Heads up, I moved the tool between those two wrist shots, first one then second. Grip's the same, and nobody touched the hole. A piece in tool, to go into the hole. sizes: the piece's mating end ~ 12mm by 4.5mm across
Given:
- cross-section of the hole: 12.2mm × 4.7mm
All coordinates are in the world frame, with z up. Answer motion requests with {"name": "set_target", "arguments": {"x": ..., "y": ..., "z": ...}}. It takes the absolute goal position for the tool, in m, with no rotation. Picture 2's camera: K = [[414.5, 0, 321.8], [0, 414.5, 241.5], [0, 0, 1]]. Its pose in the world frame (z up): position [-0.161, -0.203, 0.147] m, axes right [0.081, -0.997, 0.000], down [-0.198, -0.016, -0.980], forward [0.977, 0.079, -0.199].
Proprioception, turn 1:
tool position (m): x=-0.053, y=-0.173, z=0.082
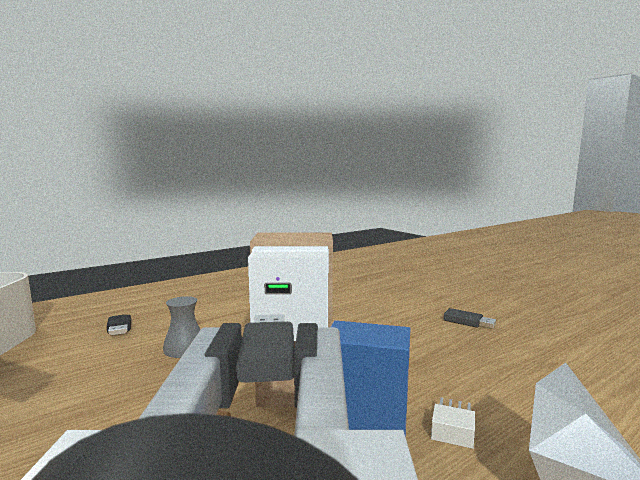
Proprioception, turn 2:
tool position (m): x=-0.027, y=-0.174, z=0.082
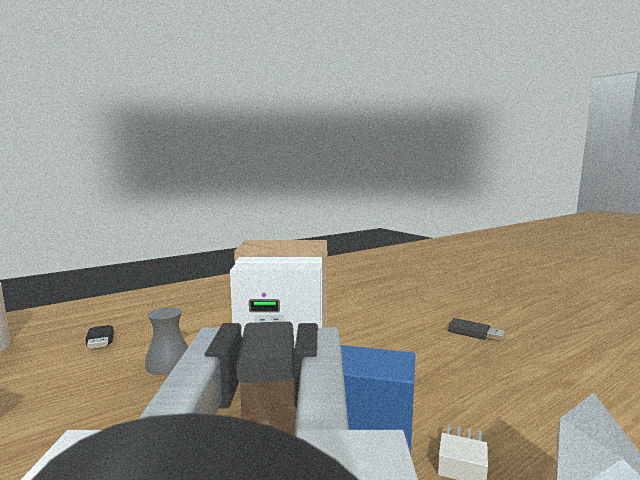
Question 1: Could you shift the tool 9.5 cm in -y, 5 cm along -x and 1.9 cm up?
{"name": "set_target", "arguments": {"x": -0.077, "y": -0.269, "z": 0.101}}
